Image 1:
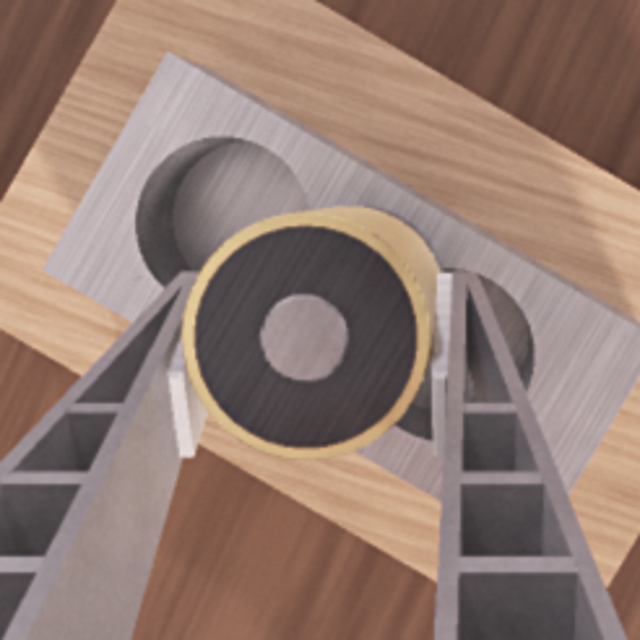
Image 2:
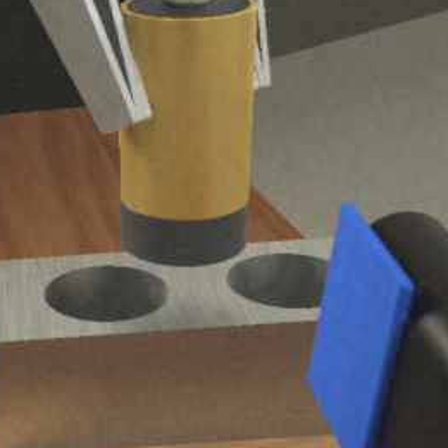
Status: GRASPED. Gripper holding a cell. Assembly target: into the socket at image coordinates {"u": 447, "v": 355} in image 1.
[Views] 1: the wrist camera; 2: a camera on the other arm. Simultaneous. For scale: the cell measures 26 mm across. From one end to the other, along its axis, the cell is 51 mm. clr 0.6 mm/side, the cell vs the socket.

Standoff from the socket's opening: 12 mm
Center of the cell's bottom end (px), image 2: (182, 241)
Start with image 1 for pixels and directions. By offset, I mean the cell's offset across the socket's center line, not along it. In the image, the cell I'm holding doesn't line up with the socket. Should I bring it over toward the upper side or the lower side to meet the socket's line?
lower
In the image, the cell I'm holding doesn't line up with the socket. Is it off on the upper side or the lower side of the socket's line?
upper
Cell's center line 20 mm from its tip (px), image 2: (184, 151)
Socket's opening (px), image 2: (106, 292)
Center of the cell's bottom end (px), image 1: (358, 294)
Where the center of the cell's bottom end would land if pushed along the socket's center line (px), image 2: (182, 292)
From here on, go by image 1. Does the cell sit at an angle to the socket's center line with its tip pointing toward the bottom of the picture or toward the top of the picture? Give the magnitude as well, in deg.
0°
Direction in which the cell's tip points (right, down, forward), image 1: [0.01, -0.03, 1.00]
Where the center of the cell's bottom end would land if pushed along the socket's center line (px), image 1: (366, 287)
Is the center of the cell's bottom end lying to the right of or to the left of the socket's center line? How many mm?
13 mm left
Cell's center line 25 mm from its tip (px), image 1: (336, 312)
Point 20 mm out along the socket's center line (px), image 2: (103, 207)
